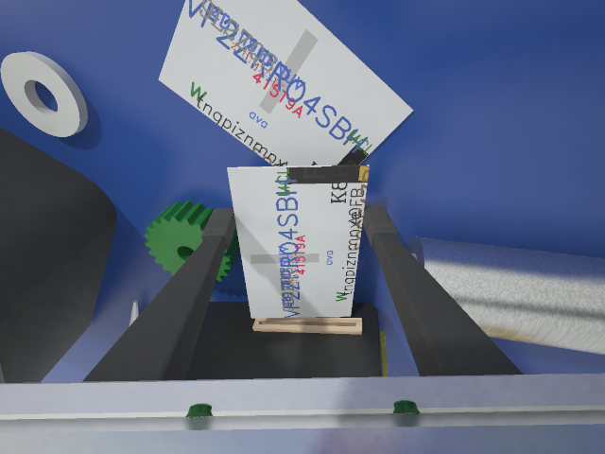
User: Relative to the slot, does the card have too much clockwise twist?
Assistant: No.

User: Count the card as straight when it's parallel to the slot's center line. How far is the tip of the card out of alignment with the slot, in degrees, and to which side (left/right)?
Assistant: 12 degrees, left

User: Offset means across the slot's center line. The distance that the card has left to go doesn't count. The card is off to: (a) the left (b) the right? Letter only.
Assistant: a

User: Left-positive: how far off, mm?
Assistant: 1.1 mm
